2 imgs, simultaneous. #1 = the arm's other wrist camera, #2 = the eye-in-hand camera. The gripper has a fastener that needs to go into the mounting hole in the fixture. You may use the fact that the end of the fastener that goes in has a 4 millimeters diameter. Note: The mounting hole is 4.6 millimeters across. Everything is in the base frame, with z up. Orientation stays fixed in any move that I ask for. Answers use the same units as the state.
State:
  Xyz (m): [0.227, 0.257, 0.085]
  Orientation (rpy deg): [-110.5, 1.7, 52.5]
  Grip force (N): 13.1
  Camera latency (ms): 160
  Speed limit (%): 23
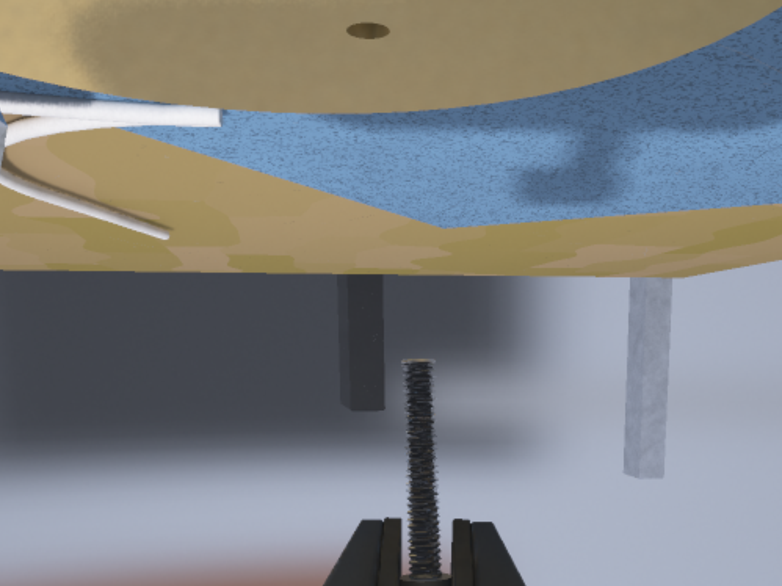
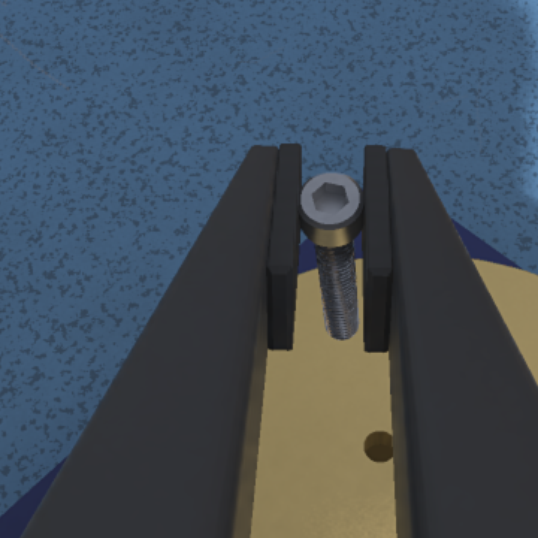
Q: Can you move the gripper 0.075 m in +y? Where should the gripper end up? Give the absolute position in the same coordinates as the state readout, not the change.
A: [0.227, 0.332, 0.085]
